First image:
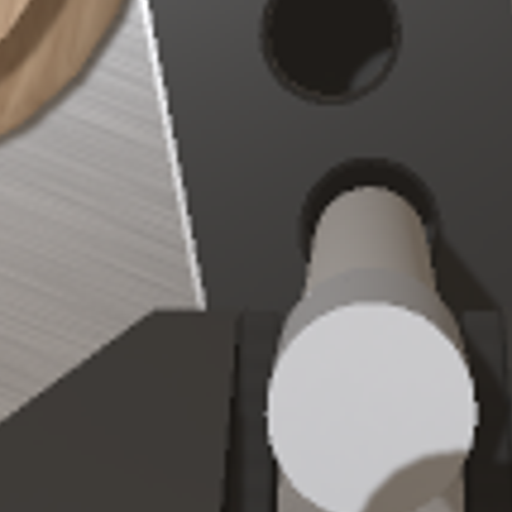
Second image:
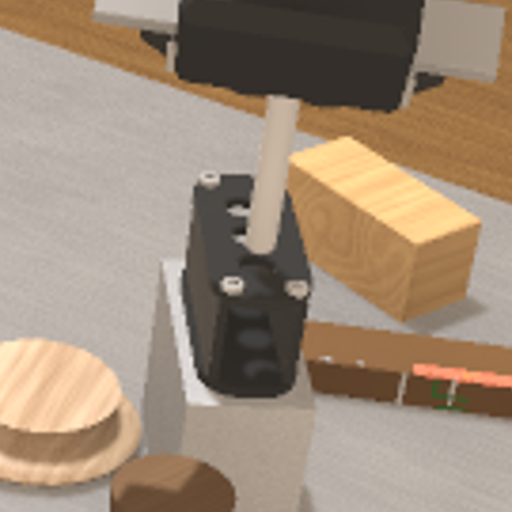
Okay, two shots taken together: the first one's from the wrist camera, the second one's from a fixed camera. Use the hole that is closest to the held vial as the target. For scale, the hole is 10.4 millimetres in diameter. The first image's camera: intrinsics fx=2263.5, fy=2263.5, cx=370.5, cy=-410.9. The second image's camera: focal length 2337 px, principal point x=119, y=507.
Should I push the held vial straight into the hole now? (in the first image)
Yes. It's lined up and straight, so slide it straight in.
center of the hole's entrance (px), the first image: x=370, y=230
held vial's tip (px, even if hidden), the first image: x=370, y=237
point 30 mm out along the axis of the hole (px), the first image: x=370, y=286
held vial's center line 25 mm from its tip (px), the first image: x=370, y=284
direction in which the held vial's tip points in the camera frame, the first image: [0.00, 0.16, 0.99]
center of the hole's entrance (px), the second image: x=257, y=264
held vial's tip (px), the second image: x=258, y=252
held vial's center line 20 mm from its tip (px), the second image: x=269, y=190
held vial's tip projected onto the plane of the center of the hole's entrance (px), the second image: x=257, y=264
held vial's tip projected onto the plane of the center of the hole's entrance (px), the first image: x=370, y=231
